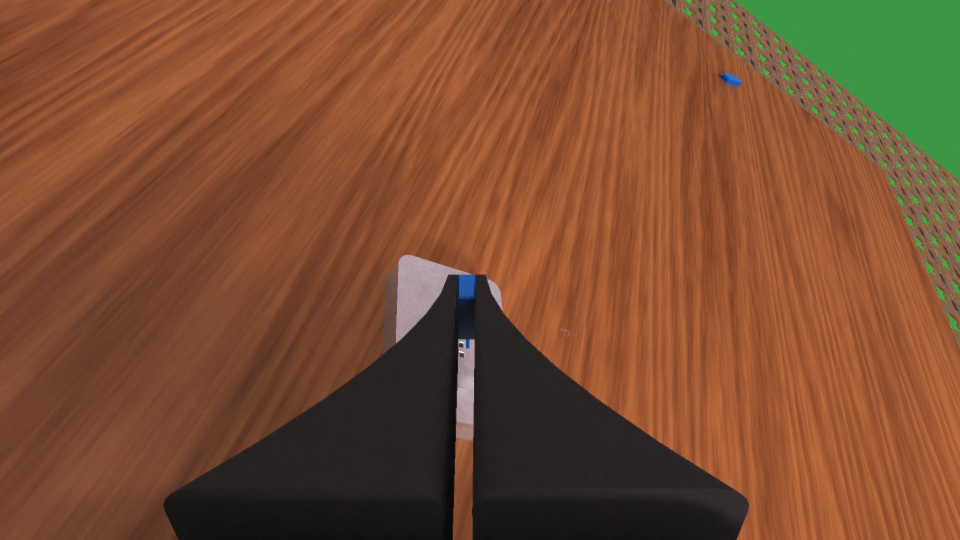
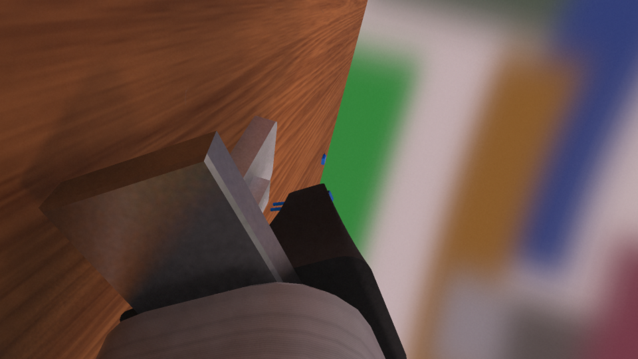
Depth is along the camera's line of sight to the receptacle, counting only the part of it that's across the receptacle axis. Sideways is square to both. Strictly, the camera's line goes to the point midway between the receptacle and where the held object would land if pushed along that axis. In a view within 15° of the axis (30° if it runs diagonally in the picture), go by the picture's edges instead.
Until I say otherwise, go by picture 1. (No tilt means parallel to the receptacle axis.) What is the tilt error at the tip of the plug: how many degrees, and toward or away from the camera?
19.1° away from the camera

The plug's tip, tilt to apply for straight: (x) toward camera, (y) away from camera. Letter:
x

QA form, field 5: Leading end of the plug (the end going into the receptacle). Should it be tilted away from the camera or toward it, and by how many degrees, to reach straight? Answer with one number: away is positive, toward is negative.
-19.1°

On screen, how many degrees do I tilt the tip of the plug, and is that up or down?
23.7°, up

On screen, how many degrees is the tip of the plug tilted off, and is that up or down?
23.7°, down
